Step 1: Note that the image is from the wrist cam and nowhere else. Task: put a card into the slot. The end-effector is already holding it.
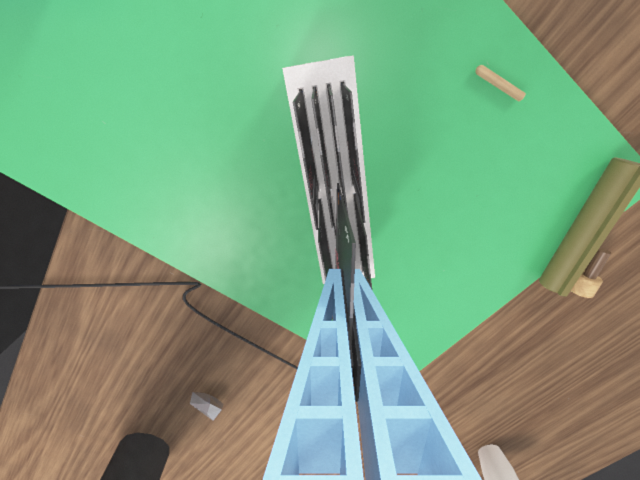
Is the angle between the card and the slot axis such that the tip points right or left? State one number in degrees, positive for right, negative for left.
-1
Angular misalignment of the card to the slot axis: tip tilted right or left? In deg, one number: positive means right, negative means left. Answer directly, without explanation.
-1
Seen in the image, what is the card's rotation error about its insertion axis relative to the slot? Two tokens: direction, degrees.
clockwise 9
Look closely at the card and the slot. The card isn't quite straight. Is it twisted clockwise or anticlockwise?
clockwise
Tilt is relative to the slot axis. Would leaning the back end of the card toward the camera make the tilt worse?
Yes
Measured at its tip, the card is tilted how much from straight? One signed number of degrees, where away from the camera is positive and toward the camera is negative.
+9°
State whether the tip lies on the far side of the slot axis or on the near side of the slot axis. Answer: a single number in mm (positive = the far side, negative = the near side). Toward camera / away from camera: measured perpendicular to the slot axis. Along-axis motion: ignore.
-19.4
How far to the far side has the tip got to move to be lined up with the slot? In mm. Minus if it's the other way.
19.4
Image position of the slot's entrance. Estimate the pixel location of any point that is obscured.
[337, 238]
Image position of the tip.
[336, 235]
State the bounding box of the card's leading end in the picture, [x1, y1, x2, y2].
[335, 185, 338, 280]
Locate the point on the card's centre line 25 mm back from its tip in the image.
[339, 253]
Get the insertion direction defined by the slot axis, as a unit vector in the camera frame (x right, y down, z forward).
[0.00, -0.47, 0.88]
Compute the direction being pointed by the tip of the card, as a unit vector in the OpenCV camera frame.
[0.00, -0.33, 0.94]
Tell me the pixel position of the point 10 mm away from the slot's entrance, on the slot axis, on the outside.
[338, 246]
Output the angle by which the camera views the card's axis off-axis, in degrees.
19
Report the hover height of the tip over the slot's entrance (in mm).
33.0
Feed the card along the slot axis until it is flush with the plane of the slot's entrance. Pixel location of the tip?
[334, 210]
